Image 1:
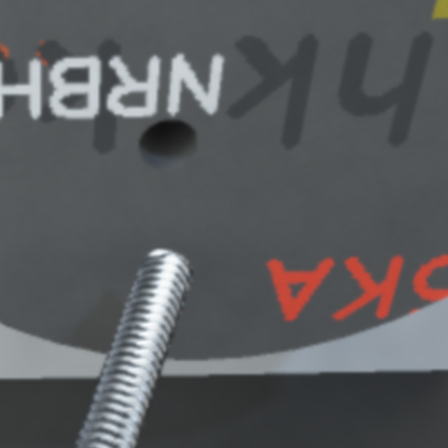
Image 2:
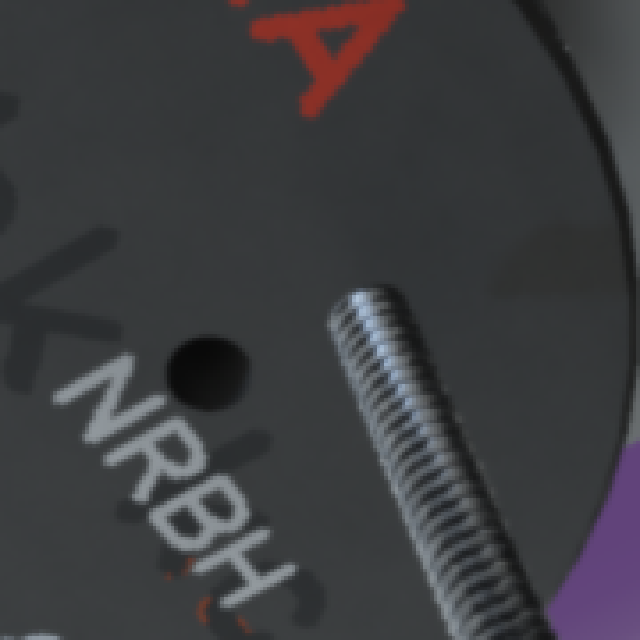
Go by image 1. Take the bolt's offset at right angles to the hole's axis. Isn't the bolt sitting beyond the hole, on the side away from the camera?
Yes
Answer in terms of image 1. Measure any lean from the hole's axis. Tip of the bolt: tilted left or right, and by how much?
Right by 20°
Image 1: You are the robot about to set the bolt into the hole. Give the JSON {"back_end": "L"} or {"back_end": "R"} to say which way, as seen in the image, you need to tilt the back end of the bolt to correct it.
{"back_end": "R"}
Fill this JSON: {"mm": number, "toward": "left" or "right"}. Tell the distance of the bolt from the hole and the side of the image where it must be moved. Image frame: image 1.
{"mm": 3, "toward": "right"}
